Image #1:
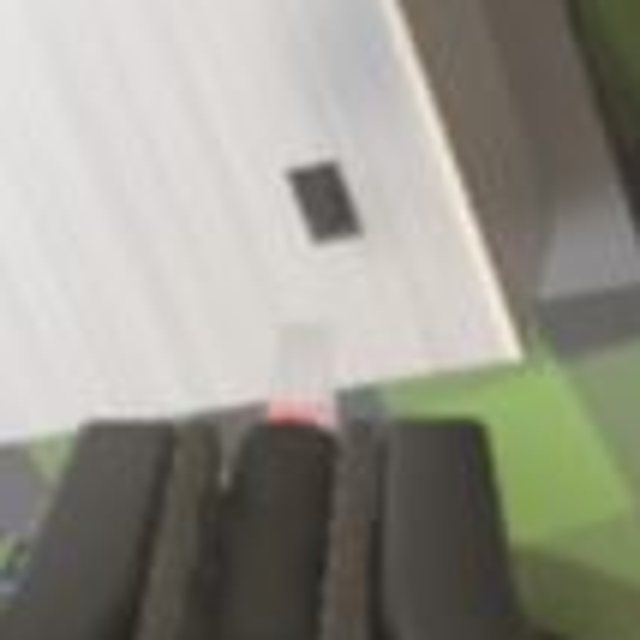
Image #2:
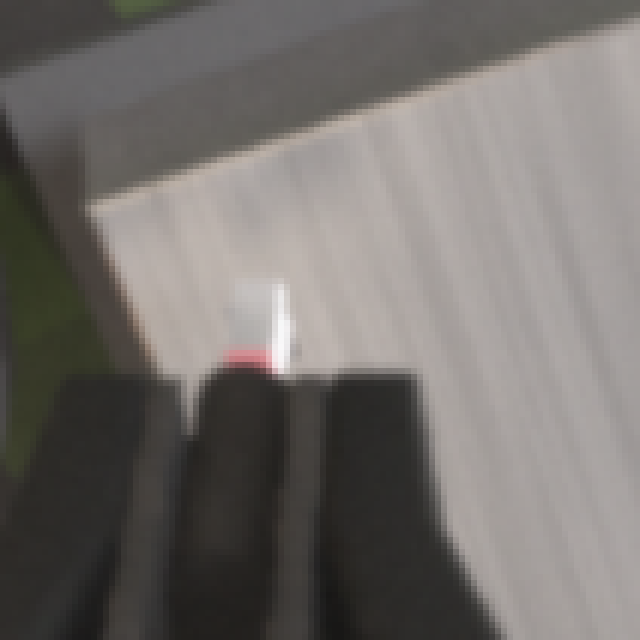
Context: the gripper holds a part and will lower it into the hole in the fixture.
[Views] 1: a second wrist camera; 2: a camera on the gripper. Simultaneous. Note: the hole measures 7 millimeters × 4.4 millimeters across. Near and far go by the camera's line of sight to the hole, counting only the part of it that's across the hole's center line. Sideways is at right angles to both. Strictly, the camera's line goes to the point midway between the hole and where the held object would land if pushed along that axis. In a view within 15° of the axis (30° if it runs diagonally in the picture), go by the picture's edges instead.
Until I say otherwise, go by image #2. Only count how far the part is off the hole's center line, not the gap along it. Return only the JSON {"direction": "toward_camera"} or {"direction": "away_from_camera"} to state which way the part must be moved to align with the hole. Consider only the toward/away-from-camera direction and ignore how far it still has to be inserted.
{"direction": "away_from_camera"}
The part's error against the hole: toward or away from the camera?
Toward
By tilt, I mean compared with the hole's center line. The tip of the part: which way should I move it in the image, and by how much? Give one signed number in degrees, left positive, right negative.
9°
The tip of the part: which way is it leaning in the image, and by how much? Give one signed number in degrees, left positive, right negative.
-9°
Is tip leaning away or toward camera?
toward
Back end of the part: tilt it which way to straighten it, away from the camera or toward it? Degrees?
Toward the camera, 2°
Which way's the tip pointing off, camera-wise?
Toward the camera.
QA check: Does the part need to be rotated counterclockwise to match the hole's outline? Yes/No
Yes
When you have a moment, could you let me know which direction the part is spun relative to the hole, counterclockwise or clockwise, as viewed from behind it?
Clockwise
